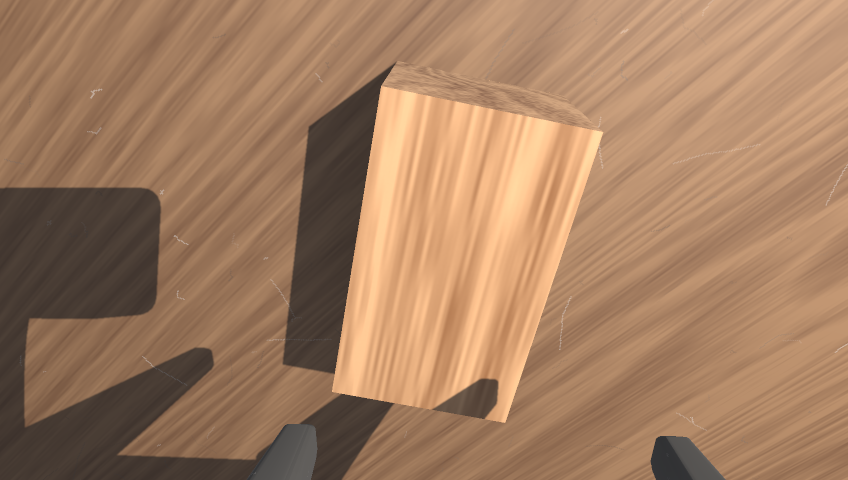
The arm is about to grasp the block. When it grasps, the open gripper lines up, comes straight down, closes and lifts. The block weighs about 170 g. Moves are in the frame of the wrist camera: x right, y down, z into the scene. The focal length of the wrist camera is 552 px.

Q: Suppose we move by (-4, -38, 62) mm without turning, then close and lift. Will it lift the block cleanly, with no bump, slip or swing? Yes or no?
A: Yes

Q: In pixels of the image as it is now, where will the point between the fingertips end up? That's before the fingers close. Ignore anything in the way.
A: (450, 250)

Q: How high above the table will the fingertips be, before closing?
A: 33 mm

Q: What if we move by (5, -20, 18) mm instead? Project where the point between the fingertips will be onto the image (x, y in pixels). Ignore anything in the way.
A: (495, 333)
